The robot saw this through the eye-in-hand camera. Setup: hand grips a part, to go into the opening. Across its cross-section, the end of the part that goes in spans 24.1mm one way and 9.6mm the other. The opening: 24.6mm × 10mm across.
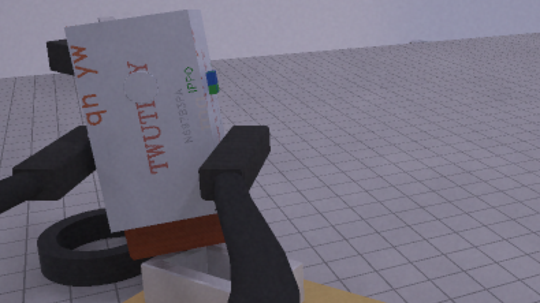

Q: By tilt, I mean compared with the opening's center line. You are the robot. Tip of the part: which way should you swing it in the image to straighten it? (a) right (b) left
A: b
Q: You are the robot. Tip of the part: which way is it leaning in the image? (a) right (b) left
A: a
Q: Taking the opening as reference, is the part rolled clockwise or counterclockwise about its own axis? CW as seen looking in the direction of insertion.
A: Counterclockwise
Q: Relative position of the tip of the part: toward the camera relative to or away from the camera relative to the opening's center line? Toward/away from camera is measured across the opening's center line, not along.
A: Away
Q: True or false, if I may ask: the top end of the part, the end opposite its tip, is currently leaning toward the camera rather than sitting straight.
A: False
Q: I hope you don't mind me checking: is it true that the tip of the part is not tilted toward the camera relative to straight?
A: No
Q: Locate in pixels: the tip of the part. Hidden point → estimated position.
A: (185, 244)
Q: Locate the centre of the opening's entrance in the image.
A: (221, 262)
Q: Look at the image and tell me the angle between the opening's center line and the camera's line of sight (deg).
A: 63°
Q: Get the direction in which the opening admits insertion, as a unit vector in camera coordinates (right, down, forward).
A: [0.00, 0.96, 0.27]
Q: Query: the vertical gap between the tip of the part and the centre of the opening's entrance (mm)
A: 1.8 mm
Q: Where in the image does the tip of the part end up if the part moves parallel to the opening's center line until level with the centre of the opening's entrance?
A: (186, 251)
